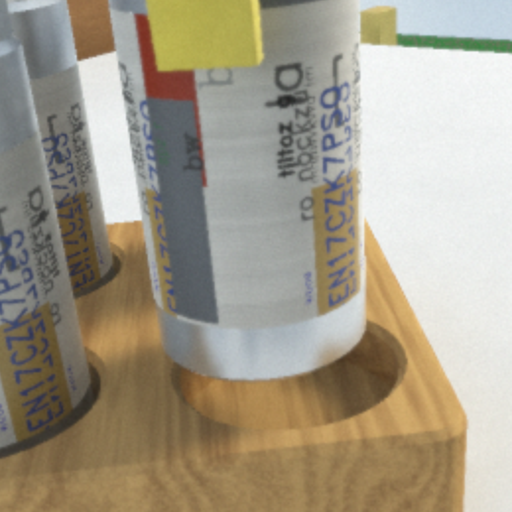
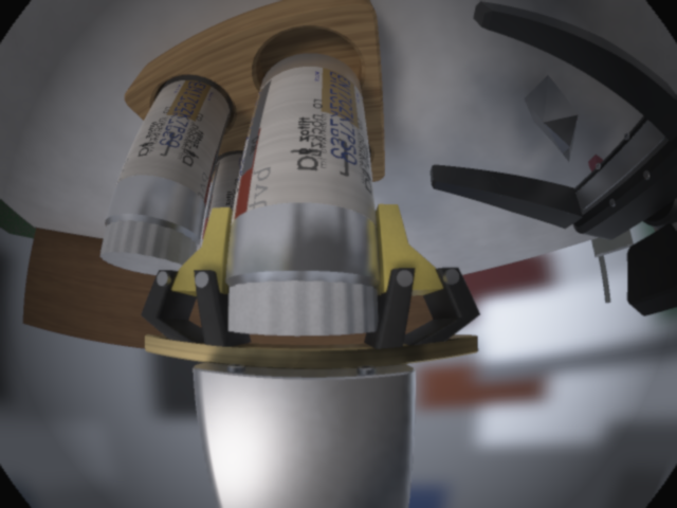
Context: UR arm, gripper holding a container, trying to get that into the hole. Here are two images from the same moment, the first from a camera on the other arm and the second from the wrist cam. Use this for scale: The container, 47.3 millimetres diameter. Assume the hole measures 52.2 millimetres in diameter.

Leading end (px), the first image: (263, 332)
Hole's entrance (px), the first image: (288, 361)
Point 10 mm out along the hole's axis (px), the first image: (285, 324)
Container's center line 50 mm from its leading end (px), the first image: (244, 118)
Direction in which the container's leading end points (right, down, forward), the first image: [0.07, 0.88, 0.48]
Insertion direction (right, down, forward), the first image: [0.07, 0.88, 0.48]
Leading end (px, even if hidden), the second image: (310, 92)
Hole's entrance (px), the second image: (308, 74)
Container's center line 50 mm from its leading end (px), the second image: (305, 175)
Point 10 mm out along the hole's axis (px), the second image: (307, 85)
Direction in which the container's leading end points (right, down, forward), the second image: [-0.02, -0.96, 0.27]
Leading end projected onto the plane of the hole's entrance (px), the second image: (311, 82)
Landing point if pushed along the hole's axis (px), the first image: (266, 365)
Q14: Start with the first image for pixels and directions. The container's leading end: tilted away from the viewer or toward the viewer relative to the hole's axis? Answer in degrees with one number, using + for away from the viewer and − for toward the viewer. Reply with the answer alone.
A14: 0
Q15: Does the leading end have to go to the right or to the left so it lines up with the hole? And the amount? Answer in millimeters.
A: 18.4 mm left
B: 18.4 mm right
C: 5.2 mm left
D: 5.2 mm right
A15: D
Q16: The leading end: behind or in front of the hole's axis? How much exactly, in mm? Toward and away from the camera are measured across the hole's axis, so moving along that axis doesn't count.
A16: In front, 0.6 mm
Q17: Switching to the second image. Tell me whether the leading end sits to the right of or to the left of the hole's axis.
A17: Right
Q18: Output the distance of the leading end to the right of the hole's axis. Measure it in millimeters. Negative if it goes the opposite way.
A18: 2.0
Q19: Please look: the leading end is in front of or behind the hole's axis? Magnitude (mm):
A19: Behind, 4.9 mm
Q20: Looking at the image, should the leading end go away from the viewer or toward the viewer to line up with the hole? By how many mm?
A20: Toward, 4.9 mm
